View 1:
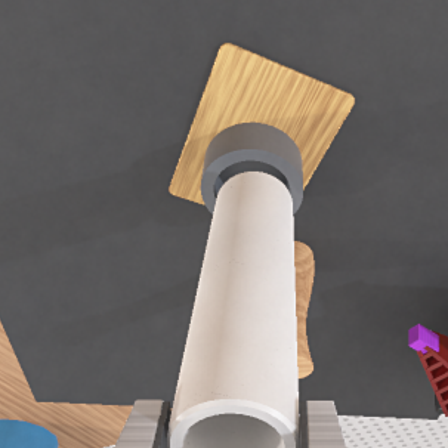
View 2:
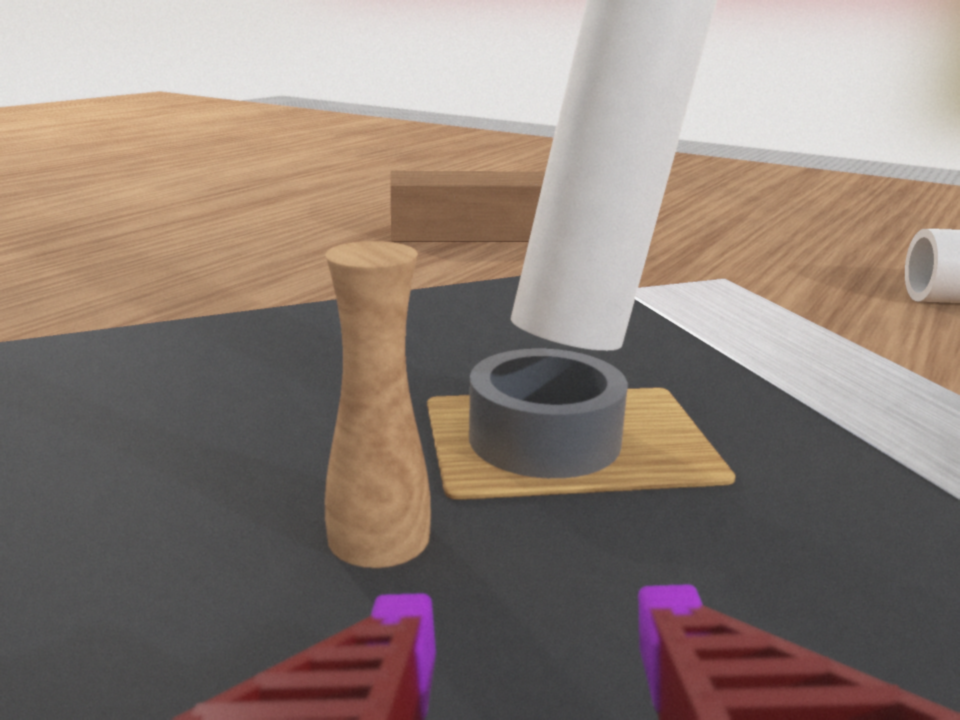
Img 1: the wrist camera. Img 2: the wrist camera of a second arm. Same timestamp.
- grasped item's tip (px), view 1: (254, 207)
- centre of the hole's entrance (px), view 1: (252, 192)
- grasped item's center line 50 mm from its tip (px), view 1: (248, 272)
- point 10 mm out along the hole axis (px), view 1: (251, 206)
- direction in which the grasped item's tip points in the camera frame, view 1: [-0.01, -0.58, 0.81]
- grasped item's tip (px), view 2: (566, 331)
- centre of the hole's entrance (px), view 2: (548, 378)
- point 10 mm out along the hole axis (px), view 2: (550, 347)
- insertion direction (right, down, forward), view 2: [-0.02, 0.92, 0.40]
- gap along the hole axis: 15.0 mm
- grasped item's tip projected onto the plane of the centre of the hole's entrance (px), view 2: (562, 378)
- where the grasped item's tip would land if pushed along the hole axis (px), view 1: (255, 185)

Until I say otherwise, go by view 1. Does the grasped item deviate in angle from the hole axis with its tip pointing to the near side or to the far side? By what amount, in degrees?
far side, 13.1 deg

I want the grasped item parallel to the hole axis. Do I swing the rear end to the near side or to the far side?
far side

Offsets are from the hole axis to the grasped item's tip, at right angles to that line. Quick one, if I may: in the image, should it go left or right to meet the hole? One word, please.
left

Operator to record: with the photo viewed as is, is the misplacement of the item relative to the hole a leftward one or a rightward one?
Rightward

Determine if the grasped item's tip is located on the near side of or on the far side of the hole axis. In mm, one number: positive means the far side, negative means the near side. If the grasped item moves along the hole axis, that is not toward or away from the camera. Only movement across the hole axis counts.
-4.2

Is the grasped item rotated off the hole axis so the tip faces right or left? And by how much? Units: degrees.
right, 1.2 deg

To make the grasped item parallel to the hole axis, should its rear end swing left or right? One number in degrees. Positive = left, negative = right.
-1.2

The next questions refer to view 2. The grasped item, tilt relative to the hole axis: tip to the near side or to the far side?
near side

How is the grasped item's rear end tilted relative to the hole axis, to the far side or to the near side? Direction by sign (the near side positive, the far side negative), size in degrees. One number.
-8.3
